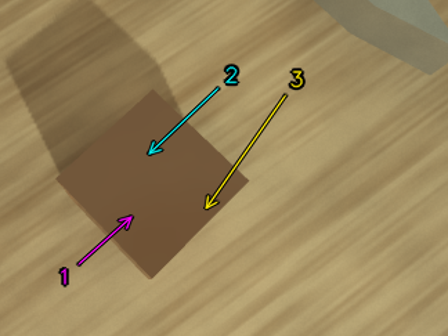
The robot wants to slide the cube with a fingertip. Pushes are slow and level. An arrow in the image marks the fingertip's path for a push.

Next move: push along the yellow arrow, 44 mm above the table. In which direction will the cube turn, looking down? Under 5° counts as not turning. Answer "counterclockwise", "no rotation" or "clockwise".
clockwise
